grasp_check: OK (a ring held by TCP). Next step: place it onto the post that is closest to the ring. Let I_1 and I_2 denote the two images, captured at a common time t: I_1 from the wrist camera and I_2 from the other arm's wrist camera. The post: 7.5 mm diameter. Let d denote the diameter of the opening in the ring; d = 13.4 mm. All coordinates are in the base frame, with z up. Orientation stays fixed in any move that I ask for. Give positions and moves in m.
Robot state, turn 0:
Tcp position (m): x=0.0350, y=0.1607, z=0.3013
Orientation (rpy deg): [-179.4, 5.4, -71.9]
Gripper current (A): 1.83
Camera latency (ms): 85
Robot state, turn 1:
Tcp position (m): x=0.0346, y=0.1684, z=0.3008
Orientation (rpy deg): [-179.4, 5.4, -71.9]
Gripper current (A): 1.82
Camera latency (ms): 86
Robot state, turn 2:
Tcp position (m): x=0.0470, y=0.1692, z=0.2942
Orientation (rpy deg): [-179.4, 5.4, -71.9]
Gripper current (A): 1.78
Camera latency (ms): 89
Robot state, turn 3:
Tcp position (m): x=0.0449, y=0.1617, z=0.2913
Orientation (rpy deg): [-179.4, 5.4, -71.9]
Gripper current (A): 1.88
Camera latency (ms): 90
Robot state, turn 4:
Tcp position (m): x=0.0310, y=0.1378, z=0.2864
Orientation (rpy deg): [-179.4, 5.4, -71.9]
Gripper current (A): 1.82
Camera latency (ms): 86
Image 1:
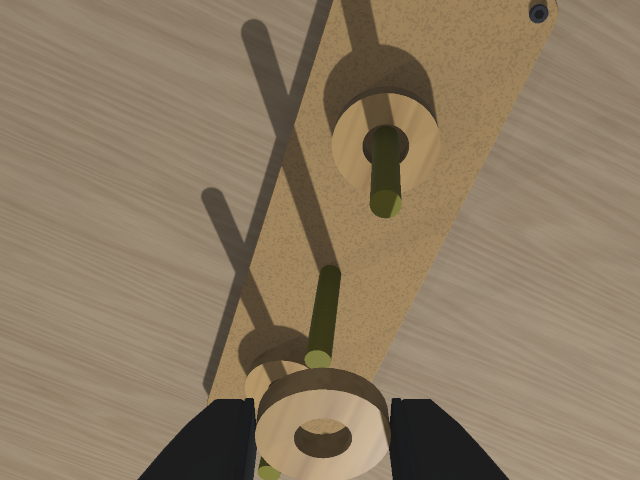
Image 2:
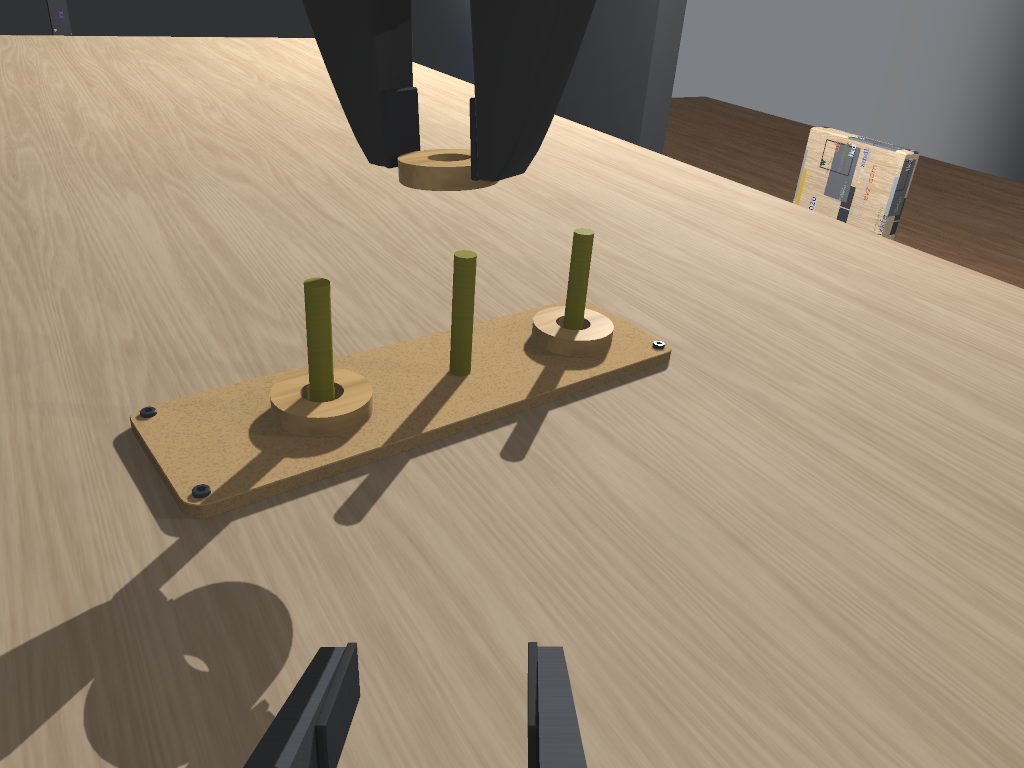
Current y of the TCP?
0.1378 m
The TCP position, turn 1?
x=0.0346, y=0.1684, z=0.3008
